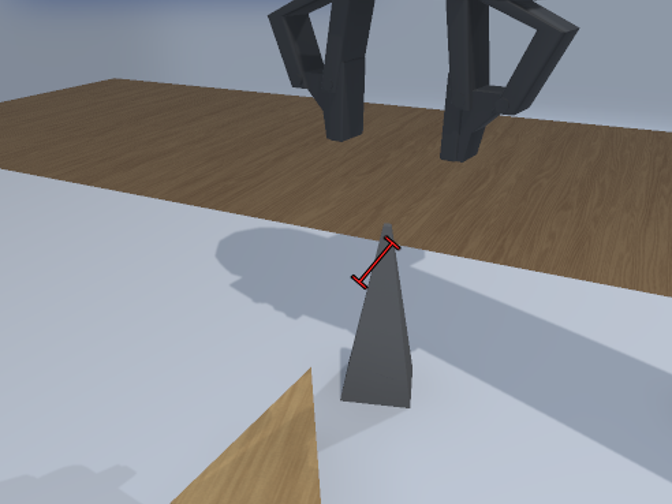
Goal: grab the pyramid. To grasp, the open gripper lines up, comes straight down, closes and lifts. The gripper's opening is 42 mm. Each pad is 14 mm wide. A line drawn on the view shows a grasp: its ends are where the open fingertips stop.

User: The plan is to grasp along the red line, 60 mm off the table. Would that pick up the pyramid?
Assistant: Yes.
